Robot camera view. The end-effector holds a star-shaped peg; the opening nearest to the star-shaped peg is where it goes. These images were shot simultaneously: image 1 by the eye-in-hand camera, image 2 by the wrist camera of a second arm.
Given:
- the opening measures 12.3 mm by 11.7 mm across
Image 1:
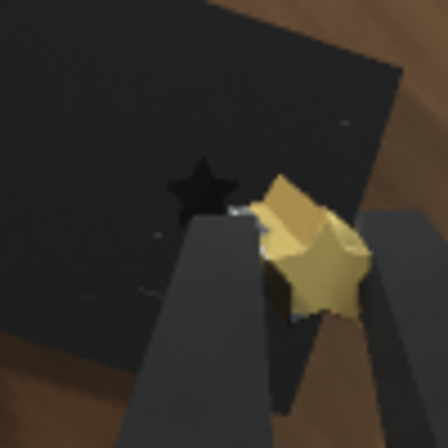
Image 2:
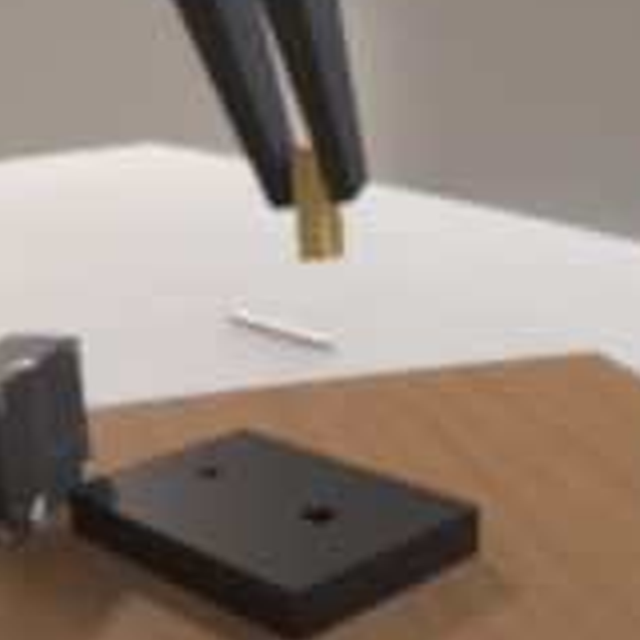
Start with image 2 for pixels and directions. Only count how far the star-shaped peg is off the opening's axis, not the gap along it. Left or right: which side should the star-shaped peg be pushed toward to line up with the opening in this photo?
left
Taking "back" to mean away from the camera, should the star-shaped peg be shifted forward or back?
forward
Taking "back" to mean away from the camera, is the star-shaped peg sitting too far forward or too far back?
too far back
